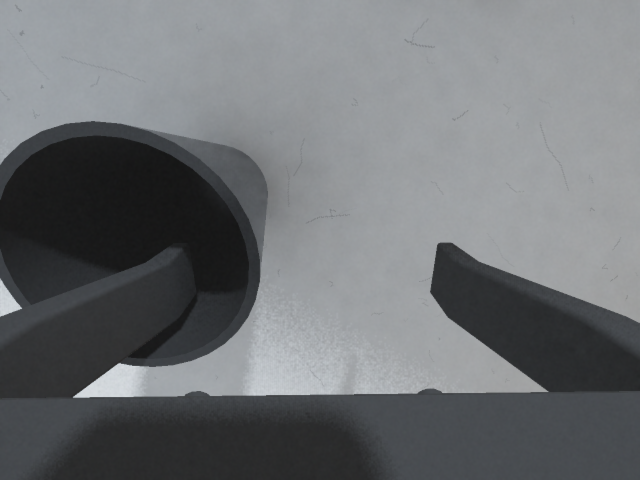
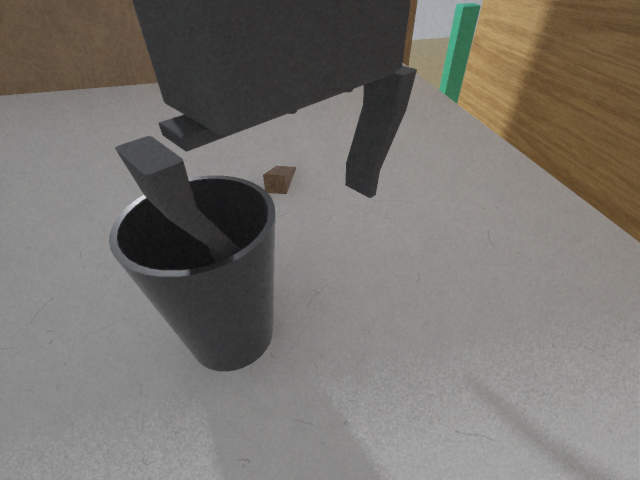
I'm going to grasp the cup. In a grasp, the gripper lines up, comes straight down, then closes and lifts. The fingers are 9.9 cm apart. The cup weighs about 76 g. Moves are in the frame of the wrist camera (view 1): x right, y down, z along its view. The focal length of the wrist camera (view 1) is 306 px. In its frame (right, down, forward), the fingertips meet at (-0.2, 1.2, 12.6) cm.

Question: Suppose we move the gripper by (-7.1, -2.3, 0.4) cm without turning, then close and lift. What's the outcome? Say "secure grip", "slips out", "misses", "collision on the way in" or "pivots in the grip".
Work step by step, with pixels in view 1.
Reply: Open fingertips: (27, 213) and (263, 213)
Their height above the table: 6.3 cm
Way in: a finger hits the cup at (243, 212).
Answer: collision on the way in

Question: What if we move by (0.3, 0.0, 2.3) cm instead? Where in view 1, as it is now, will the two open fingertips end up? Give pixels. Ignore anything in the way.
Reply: (218, 265) and (422, 264)

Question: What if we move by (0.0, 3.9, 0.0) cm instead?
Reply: (192, 365) and (433, 363)

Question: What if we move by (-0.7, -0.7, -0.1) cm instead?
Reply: (173, 253) and (416, 252)

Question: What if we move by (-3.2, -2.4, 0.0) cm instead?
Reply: (113, 211) and (355, 211)
